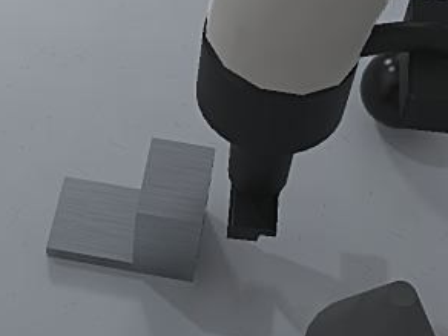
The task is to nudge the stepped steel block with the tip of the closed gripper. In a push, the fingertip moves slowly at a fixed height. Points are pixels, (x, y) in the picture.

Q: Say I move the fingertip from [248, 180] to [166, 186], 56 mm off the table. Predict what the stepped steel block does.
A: It slides along with almost no turn.
